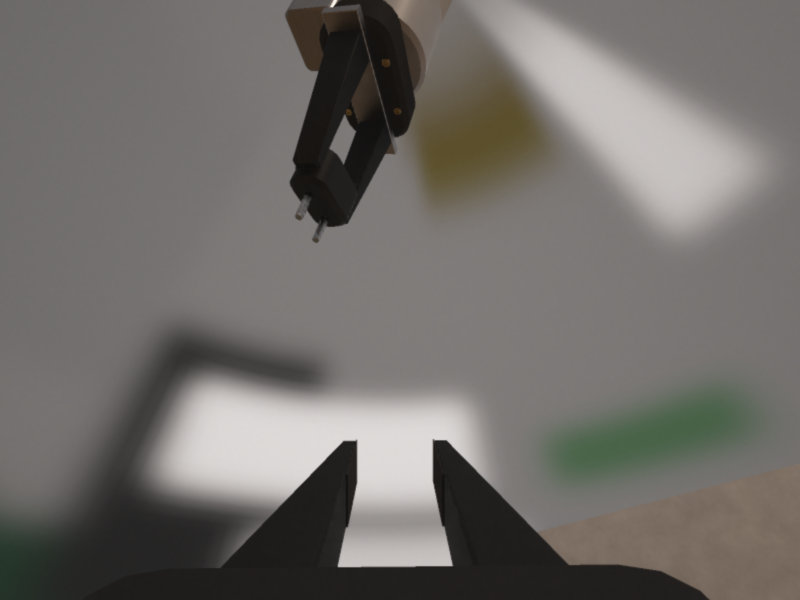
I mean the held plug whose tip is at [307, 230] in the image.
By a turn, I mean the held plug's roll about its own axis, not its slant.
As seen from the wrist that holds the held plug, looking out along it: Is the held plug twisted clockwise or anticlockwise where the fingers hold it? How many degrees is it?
Clockwise, 6°
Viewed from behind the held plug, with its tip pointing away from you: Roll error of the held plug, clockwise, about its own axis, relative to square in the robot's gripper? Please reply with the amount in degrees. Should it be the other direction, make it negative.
6
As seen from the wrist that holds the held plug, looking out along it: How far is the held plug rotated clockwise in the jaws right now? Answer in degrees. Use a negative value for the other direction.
6
